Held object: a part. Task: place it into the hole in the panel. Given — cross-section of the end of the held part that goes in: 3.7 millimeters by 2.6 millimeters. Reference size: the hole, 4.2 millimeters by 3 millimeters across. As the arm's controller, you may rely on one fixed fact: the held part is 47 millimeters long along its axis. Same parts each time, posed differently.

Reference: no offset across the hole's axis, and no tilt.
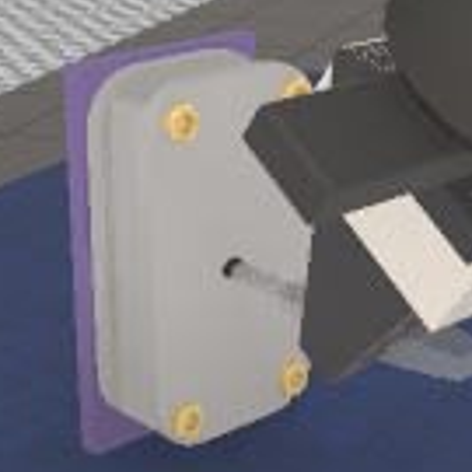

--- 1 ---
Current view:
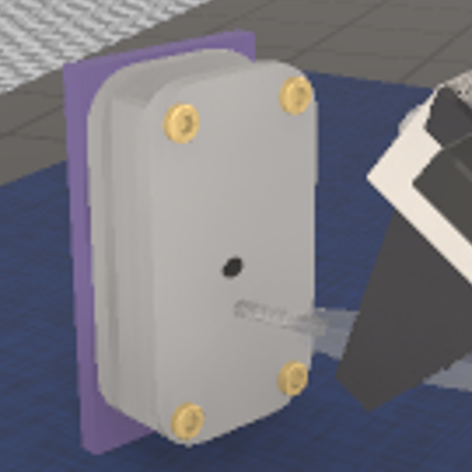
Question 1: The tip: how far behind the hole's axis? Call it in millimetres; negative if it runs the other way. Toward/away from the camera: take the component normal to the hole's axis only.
2.1
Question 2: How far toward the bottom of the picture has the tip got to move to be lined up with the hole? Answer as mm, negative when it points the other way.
-5.5
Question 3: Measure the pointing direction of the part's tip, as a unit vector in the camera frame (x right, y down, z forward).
[-0.82, -0.19, 0.54]

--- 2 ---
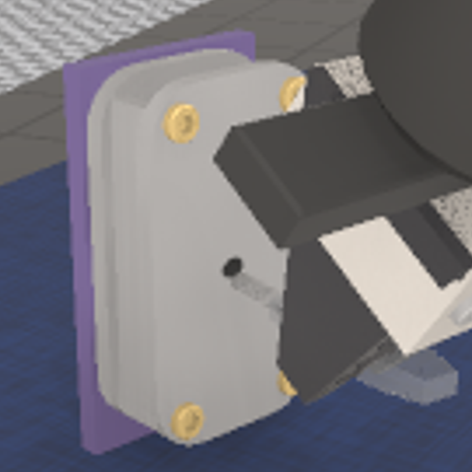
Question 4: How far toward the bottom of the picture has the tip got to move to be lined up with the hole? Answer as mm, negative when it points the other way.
-1.5
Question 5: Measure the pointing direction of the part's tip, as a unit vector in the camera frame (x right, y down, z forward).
[-0.54, -0.29, 0.79]

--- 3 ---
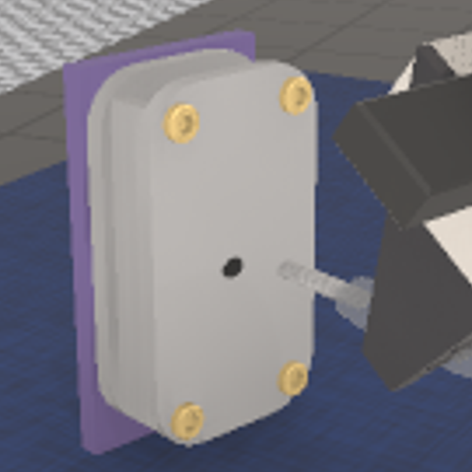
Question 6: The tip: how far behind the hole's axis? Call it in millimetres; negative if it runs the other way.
-1.7
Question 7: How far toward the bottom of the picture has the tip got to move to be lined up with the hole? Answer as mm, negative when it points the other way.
2.9
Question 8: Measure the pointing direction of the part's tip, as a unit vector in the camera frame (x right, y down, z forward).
[-0.73, -0.31, 0.61]
